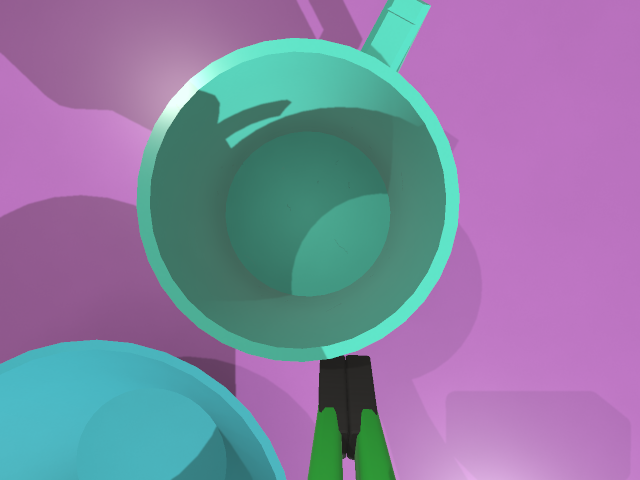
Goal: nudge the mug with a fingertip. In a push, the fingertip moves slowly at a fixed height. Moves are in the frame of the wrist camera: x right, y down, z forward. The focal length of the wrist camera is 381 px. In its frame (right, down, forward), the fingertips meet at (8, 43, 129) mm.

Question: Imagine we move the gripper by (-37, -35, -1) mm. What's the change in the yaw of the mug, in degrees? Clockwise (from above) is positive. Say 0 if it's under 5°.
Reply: 33

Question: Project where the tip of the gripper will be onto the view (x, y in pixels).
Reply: (233, 263)

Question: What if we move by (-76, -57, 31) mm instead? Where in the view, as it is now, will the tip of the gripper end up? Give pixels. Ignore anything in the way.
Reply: (159, 206)
